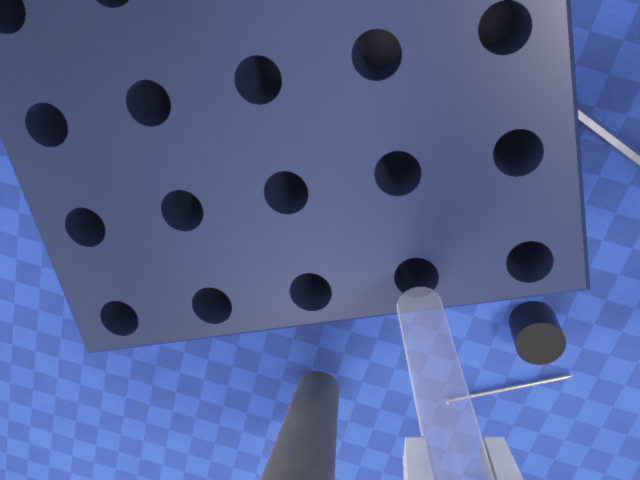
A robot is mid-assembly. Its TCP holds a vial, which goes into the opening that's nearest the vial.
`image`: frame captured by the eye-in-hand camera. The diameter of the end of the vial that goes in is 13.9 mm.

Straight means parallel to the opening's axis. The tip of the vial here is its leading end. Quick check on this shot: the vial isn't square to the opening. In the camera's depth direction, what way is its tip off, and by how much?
Toward the camera, 9.2°
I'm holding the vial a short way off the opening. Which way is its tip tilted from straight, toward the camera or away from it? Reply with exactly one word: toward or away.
toward
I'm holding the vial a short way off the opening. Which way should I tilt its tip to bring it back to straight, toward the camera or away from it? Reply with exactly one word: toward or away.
away
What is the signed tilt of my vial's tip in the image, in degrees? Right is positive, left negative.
-7.3°
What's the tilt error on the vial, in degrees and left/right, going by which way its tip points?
7.3° left
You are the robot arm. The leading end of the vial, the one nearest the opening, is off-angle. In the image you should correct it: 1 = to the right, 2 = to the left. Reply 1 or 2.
1
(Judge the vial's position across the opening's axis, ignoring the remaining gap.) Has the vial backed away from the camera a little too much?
Yes
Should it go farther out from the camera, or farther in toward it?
Farther in toward the camera, 4 mm.
